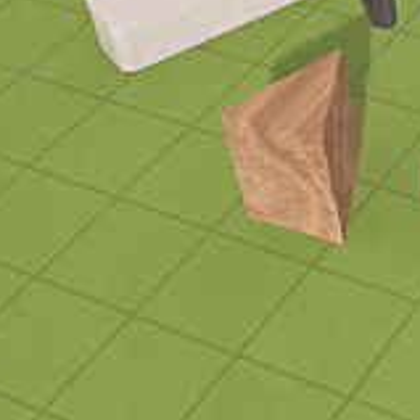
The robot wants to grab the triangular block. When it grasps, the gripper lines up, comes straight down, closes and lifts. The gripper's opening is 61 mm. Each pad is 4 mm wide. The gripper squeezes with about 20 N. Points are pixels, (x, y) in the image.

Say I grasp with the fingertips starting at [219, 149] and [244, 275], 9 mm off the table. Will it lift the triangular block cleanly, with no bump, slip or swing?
No
